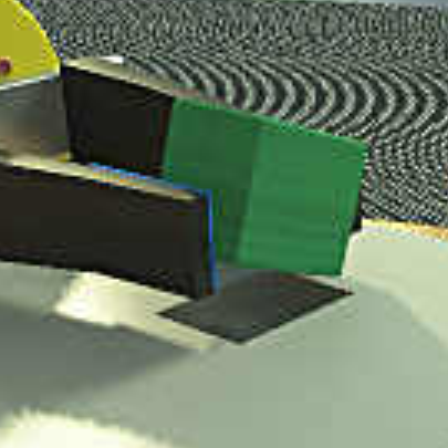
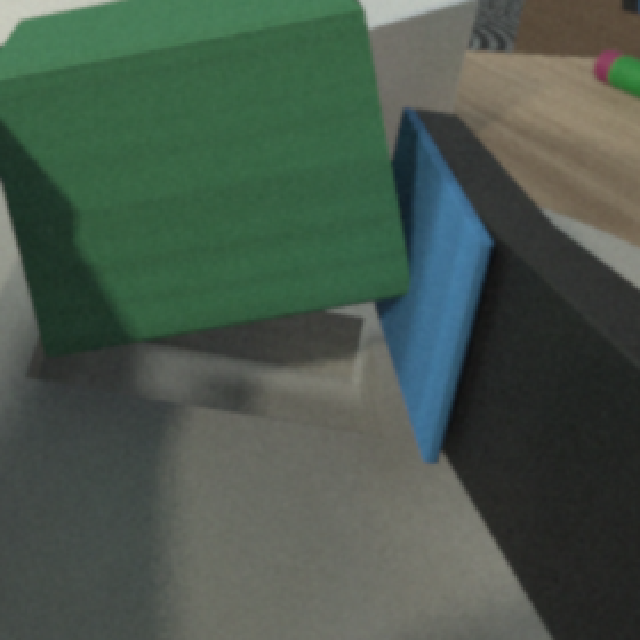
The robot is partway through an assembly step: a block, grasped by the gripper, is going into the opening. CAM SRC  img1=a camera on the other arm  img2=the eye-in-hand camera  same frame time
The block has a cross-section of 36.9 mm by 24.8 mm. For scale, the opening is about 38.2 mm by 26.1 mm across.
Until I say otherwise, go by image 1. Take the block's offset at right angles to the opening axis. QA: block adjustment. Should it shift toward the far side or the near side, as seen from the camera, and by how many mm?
Near side, 1.3 mm
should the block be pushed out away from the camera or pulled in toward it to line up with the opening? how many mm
pulled in toward the camera, 1.3 mm
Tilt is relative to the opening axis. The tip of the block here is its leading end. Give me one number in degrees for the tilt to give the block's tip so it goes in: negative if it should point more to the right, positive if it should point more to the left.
-14°
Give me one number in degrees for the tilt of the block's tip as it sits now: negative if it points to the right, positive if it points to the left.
+14°
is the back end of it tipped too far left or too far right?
right
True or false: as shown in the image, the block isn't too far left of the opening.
False
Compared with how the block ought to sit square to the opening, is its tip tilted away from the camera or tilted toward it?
Toward it
